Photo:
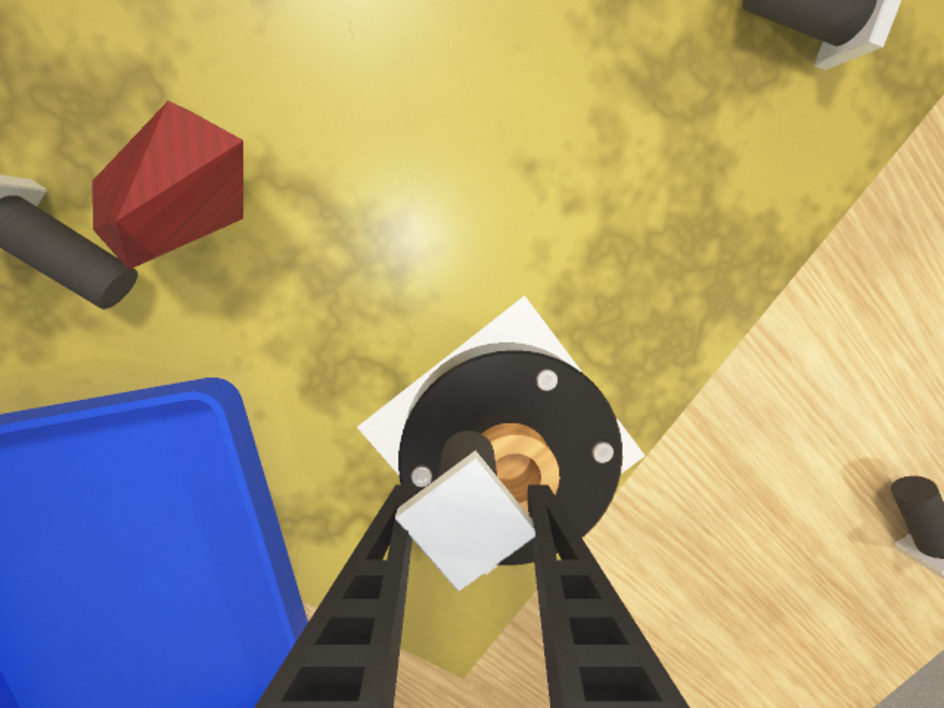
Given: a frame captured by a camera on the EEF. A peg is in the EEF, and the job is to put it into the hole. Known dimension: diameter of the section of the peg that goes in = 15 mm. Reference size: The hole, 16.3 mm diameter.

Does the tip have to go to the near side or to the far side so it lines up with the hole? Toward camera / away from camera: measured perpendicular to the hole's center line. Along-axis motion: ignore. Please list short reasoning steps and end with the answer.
Tip at (468, 455), hole at (514, 479)
Gap along the axis ≈ 7.1 mm
Pushed straight in, it lands at (467, 447)
Its miss has a component of 42.9 px to the near side
Scale that way ≈ 3.14 px/mm
Offset = 42.9 / 3.14 = 13.7 mm
So: far side
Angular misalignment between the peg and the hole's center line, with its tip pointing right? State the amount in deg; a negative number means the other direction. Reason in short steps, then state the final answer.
Tip at (468, 455)
30 mm back along its center line: (467, 505)
If it were straight, that would be at (474, 505)
The difference has a component of 7.6 px left
At about 4.5 px/mm, that's 7.6 / 4.5 = 1.7 mm
Its back end leans asin(1.7 / 30) = 3° that way, so its tip points right
So: 3
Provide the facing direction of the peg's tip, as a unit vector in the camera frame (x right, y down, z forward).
[0.00, -0.16, 0.99]
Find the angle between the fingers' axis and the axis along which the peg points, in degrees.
21
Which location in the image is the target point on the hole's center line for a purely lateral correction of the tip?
(518, 489)
